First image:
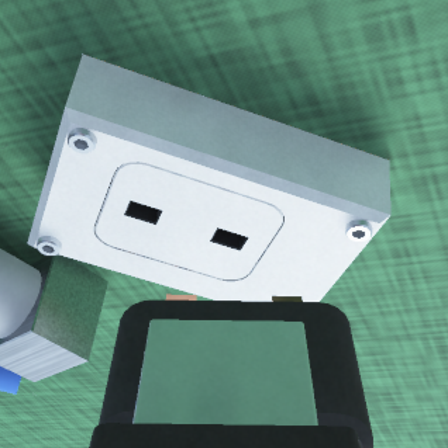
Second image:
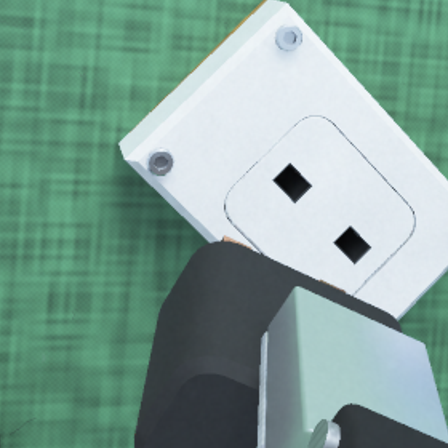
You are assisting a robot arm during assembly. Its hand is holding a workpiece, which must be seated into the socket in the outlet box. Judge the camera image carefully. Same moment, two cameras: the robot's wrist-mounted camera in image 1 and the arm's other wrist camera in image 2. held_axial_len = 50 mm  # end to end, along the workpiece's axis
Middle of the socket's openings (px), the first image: [186, 226]
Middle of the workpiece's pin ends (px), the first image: [234, 301]
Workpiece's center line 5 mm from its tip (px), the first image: [234, 315]
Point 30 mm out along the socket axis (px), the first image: [168, 329]
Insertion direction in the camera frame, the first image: [0.10, -0.78, 0.62]
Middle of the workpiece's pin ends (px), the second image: [281, 269]
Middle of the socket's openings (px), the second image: [322, 214]
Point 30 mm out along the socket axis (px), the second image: [363, 254]
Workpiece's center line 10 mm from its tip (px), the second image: [281, 299]
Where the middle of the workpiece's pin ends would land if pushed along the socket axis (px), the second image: [252, 228]
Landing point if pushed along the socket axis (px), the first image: [245, 203]
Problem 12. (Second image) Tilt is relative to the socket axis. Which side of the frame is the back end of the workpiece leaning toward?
Left
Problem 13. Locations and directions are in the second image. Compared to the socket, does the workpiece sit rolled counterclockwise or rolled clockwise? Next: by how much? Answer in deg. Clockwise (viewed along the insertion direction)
Counterclockwise, 21°
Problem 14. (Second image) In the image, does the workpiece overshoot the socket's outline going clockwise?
No.
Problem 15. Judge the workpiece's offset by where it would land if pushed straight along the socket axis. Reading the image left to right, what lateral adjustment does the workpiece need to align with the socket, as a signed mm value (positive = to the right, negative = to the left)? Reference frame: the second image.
+17.0 mm
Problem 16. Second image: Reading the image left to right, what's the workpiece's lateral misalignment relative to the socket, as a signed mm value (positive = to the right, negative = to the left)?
-17.0 mm
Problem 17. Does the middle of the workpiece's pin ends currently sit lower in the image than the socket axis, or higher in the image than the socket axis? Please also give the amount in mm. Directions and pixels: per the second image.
Lower, 2.2 mm
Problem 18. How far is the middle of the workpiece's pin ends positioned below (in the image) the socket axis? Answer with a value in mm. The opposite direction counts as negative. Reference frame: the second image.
+2.2
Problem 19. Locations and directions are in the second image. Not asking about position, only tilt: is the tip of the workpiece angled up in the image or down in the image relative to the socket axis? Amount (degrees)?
Up, 16°
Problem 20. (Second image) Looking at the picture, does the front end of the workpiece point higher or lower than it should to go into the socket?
higher
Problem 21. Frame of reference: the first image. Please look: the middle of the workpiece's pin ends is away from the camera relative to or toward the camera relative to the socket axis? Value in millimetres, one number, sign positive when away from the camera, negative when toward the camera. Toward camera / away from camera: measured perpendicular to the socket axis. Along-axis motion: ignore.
-11.2
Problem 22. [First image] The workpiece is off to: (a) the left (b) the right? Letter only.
b
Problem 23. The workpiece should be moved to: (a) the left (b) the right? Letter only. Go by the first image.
a
